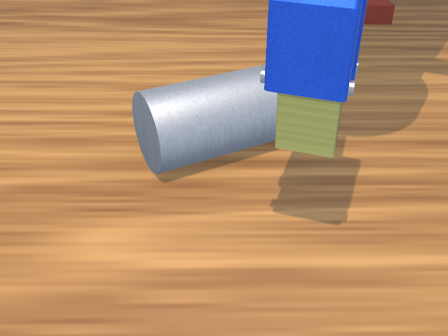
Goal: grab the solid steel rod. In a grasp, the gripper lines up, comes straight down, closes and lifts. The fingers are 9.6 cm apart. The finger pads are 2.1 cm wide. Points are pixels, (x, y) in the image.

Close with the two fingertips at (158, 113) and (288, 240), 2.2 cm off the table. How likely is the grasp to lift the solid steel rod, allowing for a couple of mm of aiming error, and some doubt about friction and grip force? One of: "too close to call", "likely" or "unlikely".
unlikely
